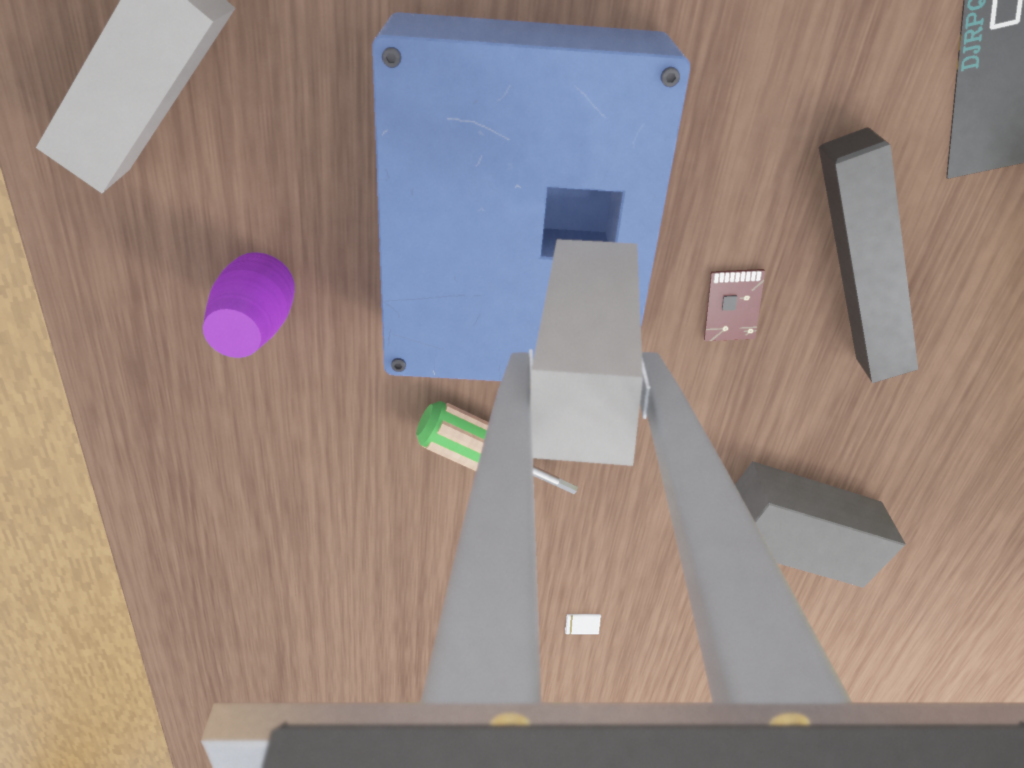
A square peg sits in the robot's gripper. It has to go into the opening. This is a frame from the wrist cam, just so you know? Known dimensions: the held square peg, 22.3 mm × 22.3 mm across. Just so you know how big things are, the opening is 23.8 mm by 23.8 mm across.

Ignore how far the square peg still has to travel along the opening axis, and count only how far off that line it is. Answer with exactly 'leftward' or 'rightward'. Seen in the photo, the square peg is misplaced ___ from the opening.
rightward
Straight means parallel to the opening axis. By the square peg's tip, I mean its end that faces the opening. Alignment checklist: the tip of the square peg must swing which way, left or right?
left
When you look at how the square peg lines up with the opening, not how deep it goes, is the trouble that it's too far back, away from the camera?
Yes
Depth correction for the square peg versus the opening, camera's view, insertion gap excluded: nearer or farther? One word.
nearer
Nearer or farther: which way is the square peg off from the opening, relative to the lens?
Farther
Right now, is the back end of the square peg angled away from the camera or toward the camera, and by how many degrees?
Toward the camera, 4 degrees
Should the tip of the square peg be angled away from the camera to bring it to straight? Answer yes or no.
no
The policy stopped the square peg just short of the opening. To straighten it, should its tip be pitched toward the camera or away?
Its tip should be pitched toward the camera.
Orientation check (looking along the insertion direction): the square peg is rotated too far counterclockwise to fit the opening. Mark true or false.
True
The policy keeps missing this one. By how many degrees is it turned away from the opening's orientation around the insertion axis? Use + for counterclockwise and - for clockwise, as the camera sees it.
4°
